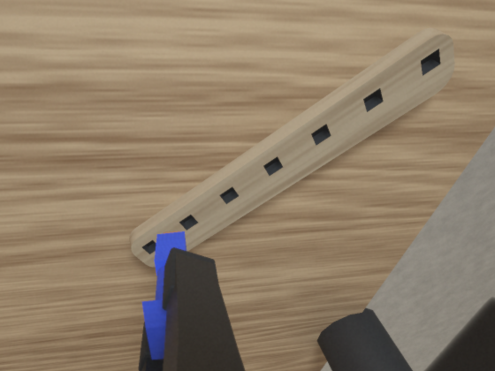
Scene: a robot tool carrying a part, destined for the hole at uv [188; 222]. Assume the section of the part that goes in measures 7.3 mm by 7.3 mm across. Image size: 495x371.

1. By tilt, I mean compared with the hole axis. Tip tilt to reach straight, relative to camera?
20° toward the camera.
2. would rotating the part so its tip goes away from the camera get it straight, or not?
no
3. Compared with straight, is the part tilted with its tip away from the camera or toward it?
It's tilted with its tip away from the camera.
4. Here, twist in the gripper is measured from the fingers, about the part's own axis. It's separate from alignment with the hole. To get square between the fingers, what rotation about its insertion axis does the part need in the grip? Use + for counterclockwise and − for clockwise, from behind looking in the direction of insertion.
-25°
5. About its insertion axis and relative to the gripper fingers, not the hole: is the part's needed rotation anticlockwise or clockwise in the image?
clockwise
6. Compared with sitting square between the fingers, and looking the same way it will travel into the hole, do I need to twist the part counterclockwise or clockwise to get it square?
clockwise
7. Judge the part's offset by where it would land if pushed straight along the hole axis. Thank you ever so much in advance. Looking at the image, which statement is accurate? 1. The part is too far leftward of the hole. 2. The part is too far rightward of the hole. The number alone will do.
1
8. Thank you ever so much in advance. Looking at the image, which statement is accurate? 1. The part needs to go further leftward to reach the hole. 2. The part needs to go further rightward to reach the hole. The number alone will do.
2
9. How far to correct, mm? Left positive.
-10 mm
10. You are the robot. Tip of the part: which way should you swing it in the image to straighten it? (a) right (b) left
b
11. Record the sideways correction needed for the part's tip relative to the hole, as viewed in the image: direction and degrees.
Left, 6°
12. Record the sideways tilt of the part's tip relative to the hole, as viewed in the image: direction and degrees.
Right, 6°
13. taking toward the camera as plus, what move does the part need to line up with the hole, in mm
-16 mm
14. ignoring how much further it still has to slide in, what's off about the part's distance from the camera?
it's too close
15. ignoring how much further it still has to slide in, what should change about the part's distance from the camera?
make it farther
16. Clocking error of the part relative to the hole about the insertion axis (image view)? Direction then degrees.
CW 29 deg
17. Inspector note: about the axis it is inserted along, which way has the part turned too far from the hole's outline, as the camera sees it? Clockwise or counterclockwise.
clockwise
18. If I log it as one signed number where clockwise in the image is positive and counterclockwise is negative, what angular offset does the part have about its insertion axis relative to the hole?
29°
